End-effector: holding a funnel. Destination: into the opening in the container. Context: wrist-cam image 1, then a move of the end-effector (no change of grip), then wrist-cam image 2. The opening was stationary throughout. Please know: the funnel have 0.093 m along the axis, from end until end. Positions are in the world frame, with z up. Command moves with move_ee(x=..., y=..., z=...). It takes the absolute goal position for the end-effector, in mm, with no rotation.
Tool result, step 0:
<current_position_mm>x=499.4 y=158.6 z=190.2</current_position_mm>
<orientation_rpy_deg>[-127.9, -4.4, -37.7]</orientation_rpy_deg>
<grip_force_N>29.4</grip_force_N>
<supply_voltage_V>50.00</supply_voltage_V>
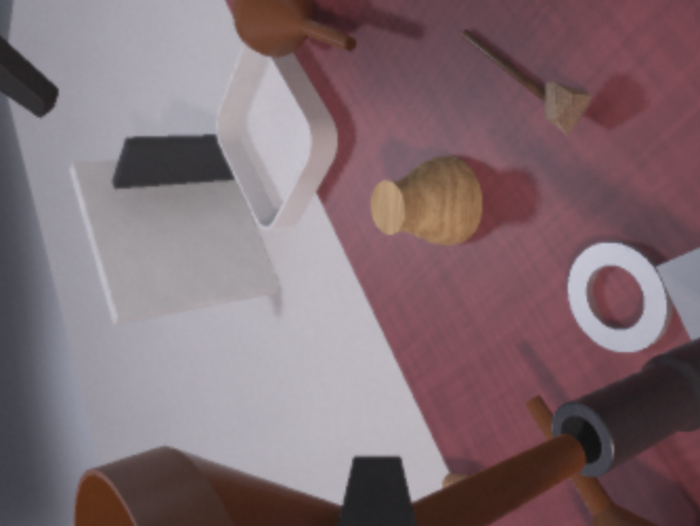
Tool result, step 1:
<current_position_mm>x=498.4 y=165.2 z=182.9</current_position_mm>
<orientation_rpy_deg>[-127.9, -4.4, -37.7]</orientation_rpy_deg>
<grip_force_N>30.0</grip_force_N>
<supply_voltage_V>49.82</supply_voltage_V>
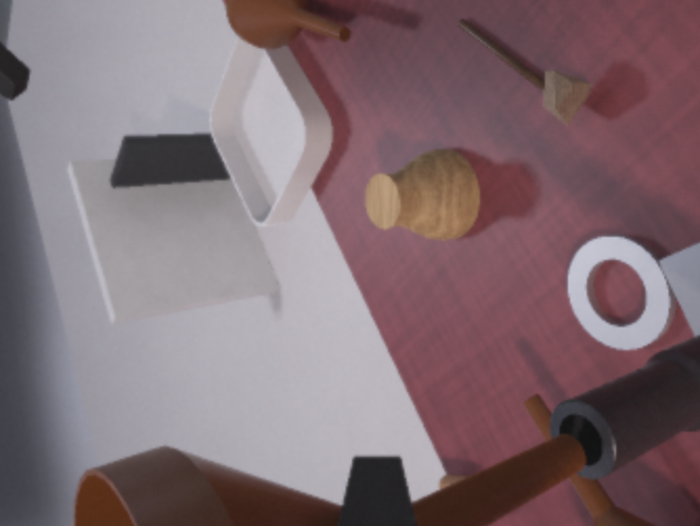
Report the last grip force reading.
30.0 N
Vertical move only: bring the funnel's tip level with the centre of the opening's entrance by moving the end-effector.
move_ee(x=498.4, y=165.2, z=179.6)
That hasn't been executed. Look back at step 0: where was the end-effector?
x=499.4 y=158.6 z=190.2
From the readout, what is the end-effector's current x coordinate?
498.4 mm
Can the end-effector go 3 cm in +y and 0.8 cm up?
move_ee(x=498.4, y=195.2, z=190.9)
